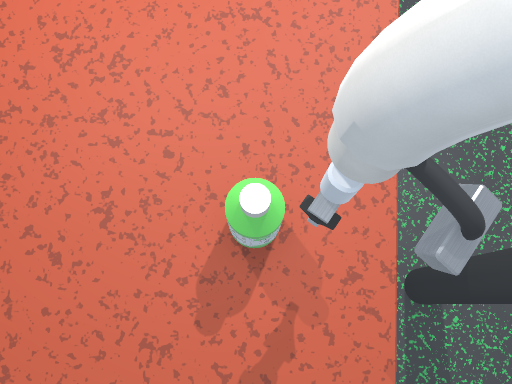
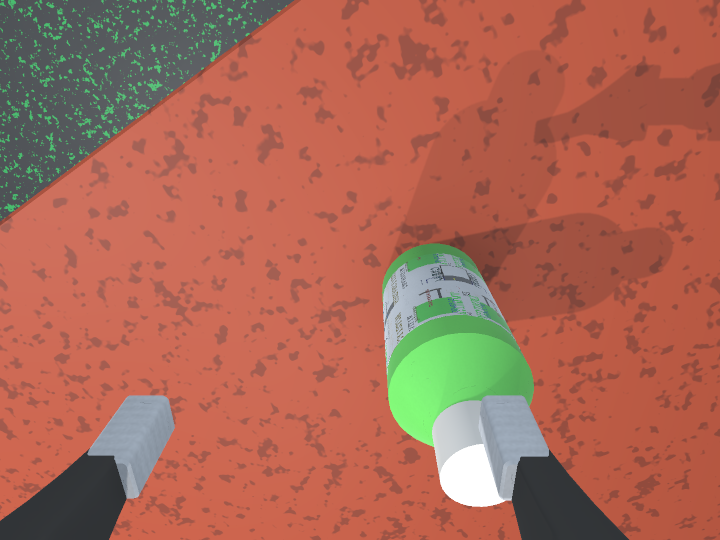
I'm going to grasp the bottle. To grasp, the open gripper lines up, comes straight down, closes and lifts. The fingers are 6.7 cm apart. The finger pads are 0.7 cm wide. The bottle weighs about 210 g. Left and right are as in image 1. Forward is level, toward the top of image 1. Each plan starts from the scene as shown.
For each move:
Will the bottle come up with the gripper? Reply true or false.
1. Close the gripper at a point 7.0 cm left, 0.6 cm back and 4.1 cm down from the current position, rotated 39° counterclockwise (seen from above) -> true
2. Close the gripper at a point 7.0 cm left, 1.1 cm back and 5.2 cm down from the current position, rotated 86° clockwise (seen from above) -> true
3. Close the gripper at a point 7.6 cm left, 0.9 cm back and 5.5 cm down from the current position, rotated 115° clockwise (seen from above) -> true
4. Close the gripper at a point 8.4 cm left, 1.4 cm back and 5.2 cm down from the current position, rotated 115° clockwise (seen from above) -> false
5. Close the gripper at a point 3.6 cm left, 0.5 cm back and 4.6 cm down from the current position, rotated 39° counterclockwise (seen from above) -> false
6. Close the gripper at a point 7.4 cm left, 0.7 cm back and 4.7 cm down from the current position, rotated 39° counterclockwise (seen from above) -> true
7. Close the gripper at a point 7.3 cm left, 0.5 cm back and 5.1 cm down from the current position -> true
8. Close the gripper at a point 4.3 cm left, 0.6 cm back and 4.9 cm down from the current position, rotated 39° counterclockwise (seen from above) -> false
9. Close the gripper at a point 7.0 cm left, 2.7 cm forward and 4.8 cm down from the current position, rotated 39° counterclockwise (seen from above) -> false
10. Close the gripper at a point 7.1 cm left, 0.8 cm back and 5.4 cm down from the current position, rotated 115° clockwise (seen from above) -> true
